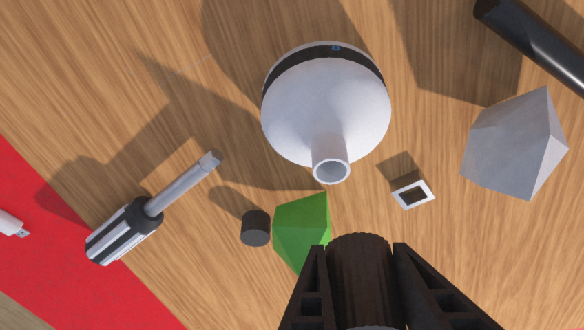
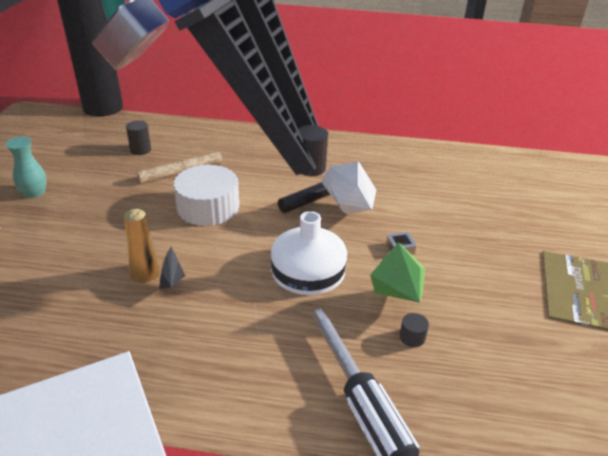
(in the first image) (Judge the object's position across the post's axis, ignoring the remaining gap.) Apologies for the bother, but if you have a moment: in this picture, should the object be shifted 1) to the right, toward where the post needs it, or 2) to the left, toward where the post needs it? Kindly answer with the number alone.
2
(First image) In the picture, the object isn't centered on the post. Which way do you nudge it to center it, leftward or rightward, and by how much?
Leftward, 5 mm
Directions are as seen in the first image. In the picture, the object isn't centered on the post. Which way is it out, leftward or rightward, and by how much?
Rightward, 5 mm
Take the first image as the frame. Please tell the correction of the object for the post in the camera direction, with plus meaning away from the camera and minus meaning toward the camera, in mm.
+2 mm
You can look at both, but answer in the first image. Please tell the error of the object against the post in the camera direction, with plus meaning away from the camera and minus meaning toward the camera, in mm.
-2 mm
